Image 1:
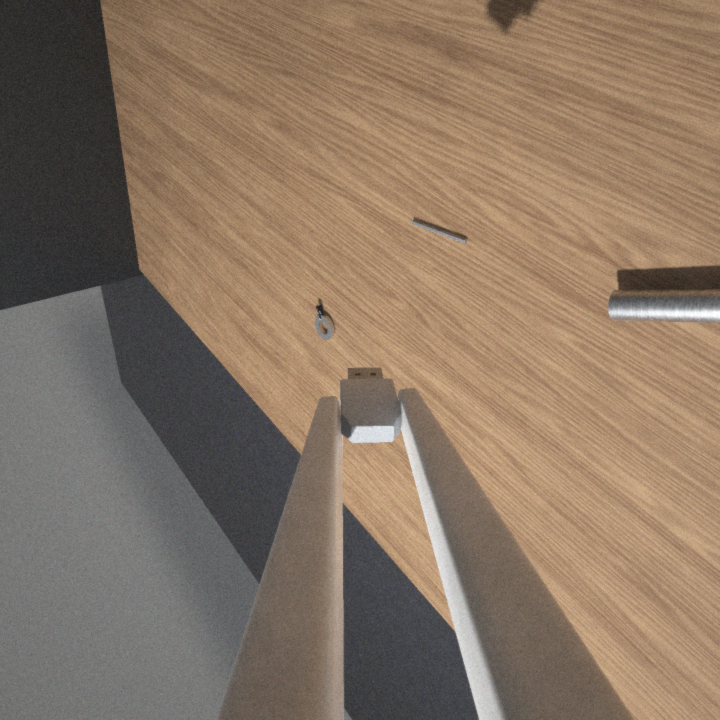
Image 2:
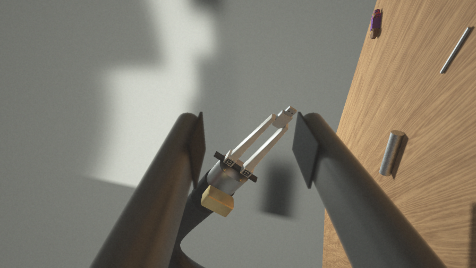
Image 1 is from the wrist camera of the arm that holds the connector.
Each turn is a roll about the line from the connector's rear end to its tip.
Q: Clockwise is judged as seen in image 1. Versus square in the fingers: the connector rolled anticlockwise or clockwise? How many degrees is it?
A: Clockwise, 5 degrees

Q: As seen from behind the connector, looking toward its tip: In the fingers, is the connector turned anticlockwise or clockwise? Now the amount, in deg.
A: Clockwise, 5 degrees

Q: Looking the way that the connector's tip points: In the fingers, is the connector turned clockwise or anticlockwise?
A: Clockwise
